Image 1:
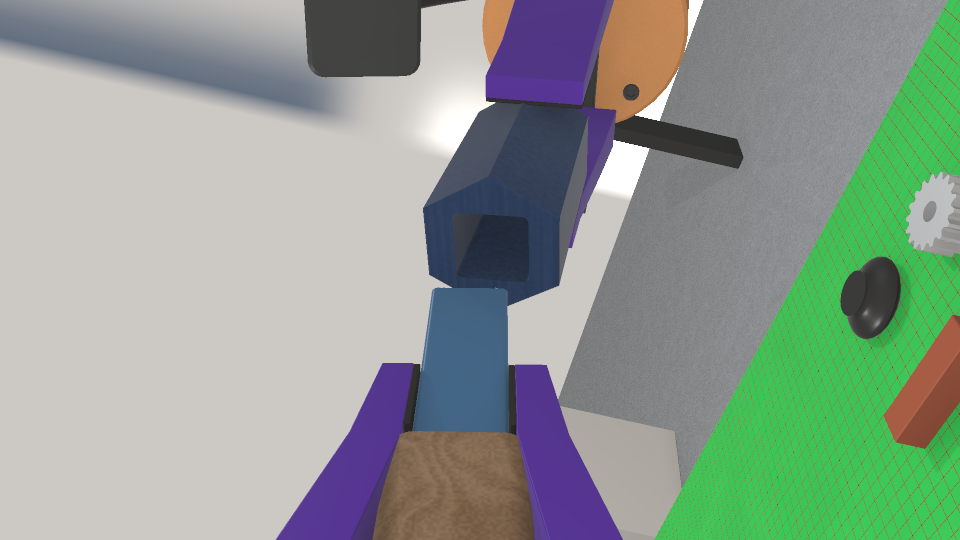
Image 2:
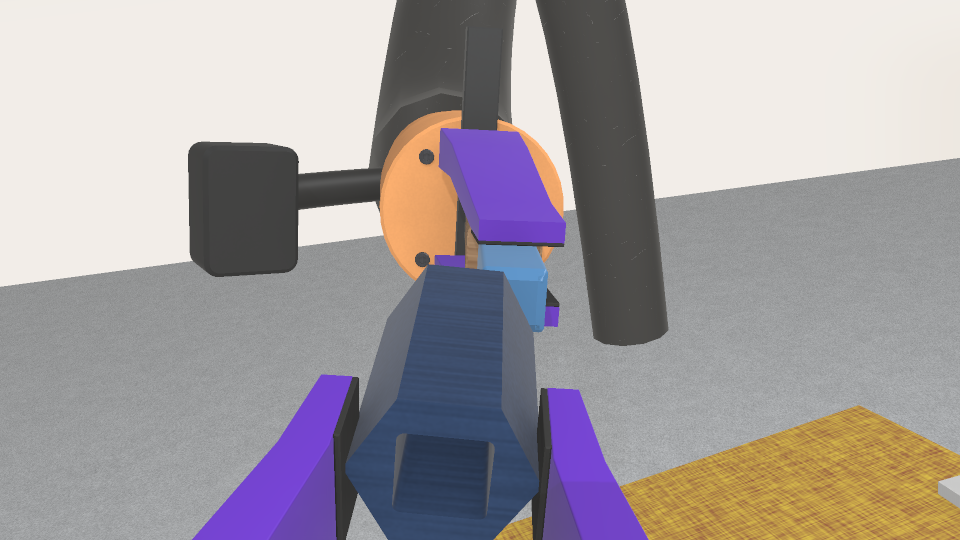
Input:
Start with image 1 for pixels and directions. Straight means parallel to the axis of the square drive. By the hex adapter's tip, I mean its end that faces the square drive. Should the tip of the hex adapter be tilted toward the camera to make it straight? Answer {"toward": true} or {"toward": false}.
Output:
{"toward": true}
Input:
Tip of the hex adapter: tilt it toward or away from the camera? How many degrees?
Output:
Toward, 3°
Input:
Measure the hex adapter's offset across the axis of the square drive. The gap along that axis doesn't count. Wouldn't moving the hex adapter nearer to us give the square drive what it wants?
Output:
No
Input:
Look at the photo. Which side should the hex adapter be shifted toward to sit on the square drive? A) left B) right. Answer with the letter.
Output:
A
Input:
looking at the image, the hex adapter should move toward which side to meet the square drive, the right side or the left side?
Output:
the left side
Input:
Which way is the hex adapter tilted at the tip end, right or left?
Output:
Left
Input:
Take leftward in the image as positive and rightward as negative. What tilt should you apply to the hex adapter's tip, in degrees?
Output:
-11°
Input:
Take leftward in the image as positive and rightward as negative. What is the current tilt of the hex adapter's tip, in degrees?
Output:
11°
